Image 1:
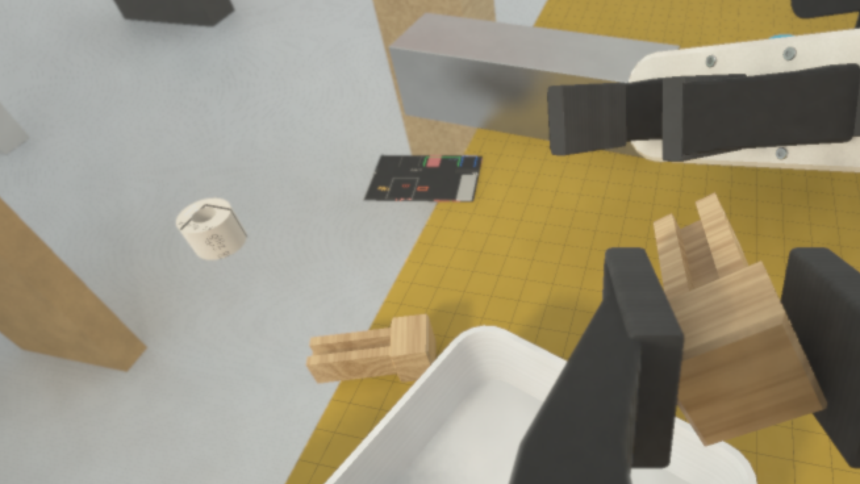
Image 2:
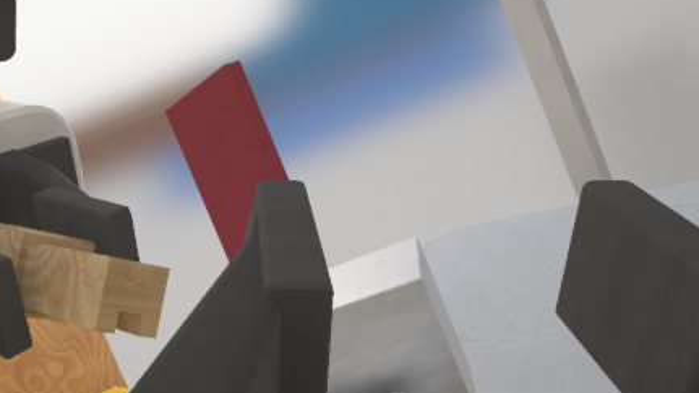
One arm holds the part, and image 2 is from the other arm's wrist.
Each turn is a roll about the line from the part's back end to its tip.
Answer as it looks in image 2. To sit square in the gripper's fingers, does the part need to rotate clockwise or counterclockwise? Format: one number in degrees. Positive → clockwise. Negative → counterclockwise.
-32
